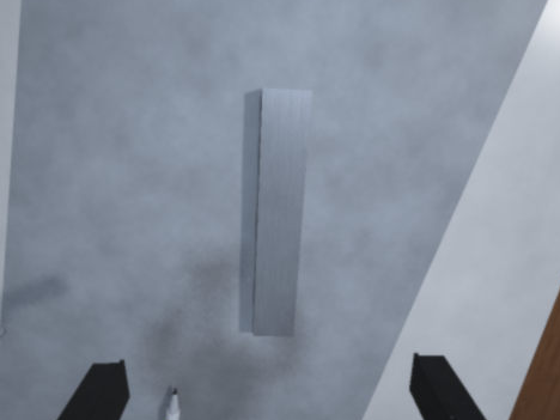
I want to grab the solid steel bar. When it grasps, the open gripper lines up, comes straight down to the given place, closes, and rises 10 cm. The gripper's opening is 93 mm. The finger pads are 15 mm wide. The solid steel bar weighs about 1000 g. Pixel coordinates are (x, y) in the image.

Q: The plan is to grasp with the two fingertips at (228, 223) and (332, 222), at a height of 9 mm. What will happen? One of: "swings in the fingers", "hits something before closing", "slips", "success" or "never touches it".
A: success
